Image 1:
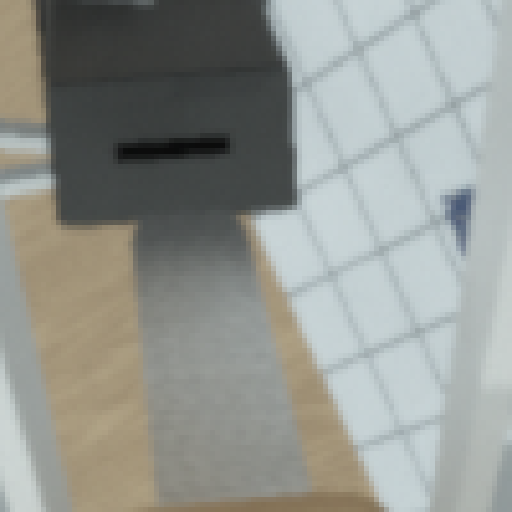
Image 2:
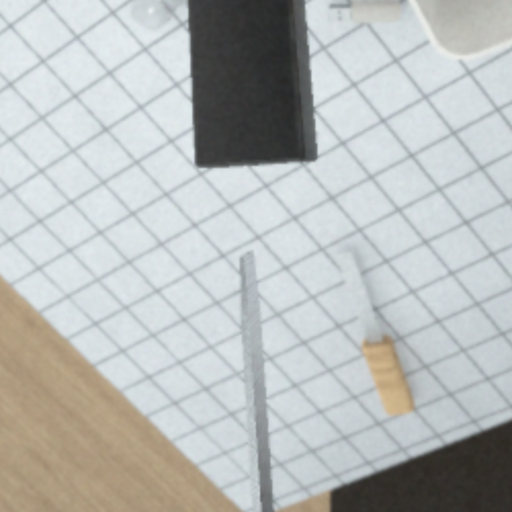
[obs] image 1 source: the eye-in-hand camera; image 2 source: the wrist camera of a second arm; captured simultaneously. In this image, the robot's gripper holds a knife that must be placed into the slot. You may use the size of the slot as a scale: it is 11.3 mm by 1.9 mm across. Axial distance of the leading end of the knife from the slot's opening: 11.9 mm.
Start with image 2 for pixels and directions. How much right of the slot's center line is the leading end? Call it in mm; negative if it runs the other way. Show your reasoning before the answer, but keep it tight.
Leading end at [247, 253], slot at [261, 164]
Gap along the axis ≈ 11.9 mm
Pushed straight in, it lands at [241, 165]
Its miss has a component of 19.9 px left
Scale that way ≈ 6.96 px/mm
Offset = 19.9 / 6.96 = 2.9 mm
Final answer: -2.9

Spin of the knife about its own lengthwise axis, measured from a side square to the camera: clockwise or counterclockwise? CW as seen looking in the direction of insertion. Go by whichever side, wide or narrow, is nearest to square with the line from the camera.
Counterclockwise

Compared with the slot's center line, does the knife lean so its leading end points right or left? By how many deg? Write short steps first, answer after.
Leading end at [247, 253]
20 mm back along its center line: [257, 412]
If it were straight, that would be at [256, 412]
The difference has a component of 0.9 px right
At about 7.49 px/mm, that's 0.9 / 7.49 = 0.1 mm
Its back end leans asin(0.1 / 20) = 0° that way
Final answer: 0 degrees

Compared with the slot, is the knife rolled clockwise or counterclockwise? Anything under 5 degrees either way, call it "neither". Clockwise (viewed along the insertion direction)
neither

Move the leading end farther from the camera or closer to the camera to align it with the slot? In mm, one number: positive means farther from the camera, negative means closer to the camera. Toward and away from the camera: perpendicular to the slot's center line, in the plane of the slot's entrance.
-0.7

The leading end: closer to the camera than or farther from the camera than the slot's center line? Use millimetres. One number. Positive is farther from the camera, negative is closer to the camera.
0.7

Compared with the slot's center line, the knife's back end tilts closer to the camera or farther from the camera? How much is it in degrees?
0 degrees
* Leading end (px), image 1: [185, 215]
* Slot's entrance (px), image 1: [173, 148]
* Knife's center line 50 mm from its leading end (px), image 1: [222, 430]
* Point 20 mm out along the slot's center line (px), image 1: [184, 213]
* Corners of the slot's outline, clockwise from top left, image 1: [114, 143], [230, 134], [231, 153], [116, 163]
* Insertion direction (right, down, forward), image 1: [-0.10, -0.49, 0.87]
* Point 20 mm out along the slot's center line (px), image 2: [271, 315]
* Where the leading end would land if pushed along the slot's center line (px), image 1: [178, 177]

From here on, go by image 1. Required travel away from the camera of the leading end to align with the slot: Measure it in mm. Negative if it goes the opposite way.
-3.0

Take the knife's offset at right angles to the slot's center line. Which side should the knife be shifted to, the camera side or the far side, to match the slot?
The camera side, 3.0 mm.
